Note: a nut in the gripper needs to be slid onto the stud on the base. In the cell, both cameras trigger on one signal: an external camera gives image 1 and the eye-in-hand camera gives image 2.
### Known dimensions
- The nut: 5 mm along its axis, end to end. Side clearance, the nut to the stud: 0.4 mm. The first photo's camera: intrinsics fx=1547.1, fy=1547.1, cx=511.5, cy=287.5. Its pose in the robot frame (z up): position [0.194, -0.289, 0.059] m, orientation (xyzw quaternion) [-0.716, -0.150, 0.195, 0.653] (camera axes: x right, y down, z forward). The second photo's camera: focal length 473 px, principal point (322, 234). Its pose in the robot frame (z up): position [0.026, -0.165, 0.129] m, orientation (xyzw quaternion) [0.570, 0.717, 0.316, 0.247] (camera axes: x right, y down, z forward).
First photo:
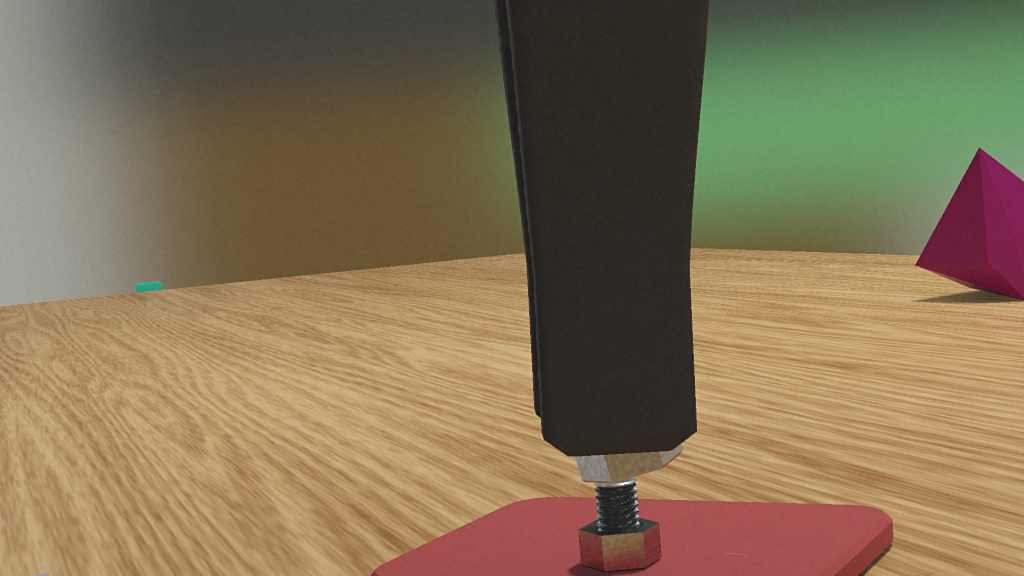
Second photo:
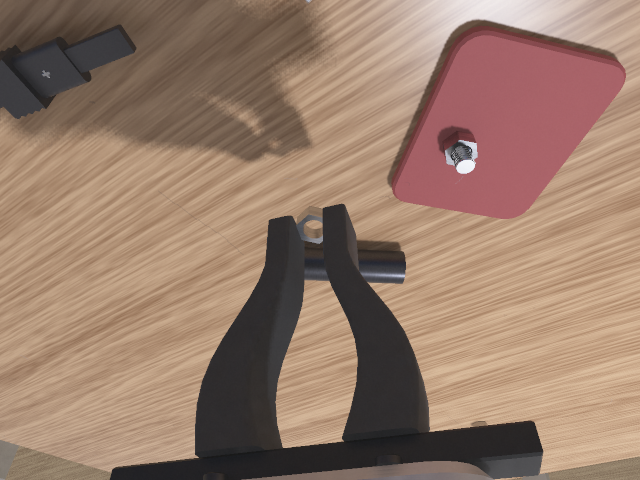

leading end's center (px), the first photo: (633, 468)
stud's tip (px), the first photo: (614, 479)
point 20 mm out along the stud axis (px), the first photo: (603, 334)
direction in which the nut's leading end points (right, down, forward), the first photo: [0.29, 0.96, 0.07]
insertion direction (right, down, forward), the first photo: [0.08, 0.99, 0.07]
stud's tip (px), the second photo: (465, 166)
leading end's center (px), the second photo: (315, 219)
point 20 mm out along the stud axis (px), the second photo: (481, 213)
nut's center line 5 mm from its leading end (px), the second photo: (314, 229)
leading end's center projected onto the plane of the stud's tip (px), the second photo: (315, 196)
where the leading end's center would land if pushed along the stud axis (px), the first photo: (641, 568)

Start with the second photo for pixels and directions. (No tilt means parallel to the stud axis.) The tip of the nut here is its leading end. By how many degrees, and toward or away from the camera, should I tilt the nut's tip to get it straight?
12 degrees, toward the camera.

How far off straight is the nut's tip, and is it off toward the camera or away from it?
12°, away from the camera

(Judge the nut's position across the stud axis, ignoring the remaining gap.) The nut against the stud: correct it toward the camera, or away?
toward the camera

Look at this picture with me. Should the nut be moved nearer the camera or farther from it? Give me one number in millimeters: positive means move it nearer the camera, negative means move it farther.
+1.8 mm

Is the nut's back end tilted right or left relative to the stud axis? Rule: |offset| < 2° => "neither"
neither
